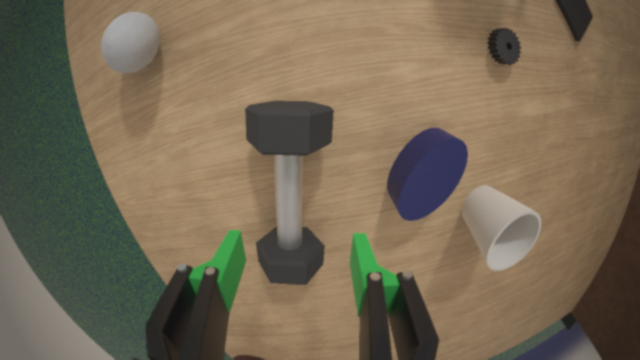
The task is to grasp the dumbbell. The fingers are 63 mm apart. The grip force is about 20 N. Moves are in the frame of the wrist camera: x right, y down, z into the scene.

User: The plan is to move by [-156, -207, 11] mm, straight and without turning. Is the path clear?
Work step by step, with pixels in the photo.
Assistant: Path of the gripper's tip: [296, 248] to [141, 3]
Height above the table: 113 mm to 15 mm
After 170 mm, a finger hits the ball at [130, 48].
Answer: No
